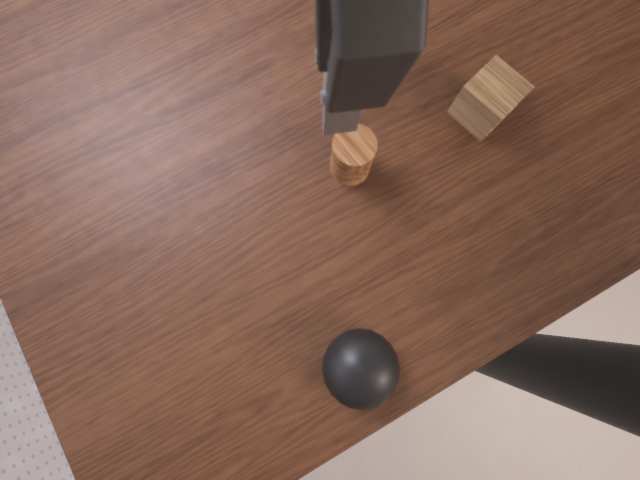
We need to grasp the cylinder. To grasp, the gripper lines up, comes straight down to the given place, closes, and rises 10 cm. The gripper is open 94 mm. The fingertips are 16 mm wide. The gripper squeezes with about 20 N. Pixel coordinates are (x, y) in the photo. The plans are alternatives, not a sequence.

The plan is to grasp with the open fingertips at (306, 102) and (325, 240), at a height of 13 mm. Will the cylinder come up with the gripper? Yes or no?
No

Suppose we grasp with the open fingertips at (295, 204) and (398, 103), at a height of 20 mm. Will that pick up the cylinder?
Yes

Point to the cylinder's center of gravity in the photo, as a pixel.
(352, 156)

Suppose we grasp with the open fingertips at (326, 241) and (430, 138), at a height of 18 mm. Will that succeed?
No.

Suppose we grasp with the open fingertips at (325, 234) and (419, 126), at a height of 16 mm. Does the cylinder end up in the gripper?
No.

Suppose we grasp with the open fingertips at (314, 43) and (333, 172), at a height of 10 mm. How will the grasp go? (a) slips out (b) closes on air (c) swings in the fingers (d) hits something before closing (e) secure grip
d

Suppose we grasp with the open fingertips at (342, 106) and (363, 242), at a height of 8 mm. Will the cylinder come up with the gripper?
Yes

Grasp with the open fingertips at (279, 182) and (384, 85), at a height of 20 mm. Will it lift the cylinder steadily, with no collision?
No

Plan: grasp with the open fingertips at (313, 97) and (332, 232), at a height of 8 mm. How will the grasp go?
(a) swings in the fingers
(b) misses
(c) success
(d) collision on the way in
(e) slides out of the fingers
e

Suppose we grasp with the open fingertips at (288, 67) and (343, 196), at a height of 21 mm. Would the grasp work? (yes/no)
no
